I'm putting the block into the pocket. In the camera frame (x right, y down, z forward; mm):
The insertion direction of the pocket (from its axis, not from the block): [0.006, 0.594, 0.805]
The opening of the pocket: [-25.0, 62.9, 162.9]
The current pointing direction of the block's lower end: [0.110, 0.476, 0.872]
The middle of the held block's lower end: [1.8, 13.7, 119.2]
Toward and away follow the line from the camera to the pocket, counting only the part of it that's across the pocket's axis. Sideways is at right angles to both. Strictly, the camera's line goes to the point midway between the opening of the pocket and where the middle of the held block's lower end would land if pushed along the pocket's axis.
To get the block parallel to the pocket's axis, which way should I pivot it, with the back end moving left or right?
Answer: Right
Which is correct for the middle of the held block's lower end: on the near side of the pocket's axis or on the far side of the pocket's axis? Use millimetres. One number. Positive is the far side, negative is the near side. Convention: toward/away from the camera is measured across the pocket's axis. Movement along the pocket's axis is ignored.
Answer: 7.1
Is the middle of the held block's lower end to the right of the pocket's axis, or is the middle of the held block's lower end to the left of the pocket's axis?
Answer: Right
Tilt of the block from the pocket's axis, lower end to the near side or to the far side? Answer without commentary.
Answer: Far side
